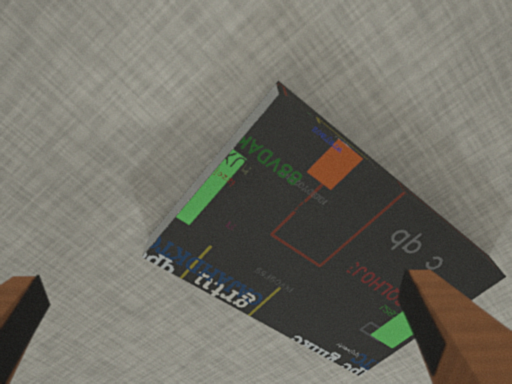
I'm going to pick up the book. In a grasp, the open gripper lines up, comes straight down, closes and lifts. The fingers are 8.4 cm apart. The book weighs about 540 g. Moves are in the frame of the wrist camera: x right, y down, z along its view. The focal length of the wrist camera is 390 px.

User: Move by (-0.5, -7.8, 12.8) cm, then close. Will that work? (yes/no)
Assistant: no
